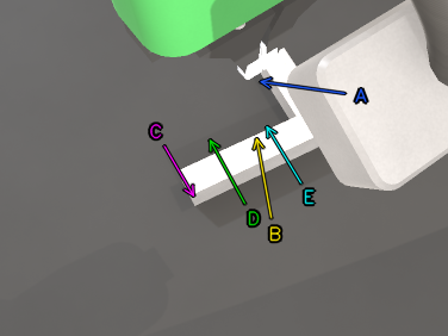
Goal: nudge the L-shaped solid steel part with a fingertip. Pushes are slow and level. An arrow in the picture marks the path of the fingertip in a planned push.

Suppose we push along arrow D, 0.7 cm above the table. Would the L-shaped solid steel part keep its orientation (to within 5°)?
No
